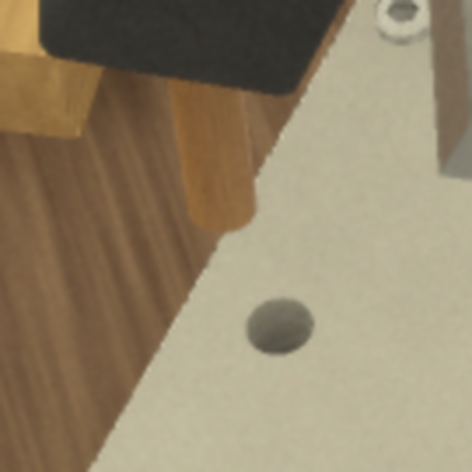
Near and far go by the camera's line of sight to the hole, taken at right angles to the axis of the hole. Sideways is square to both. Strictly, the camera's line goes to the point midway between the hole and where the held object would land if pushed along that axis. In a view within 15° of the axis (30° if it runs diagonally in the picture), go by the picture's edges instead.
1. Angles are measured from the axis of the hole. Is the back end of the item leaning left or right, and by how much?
Right, 6°
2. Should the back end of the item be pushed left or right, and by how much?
Left, 6°
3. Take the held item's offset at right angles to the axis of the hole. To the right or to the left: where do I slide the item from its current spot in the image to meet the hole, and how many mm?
To the right, 1.5 mm
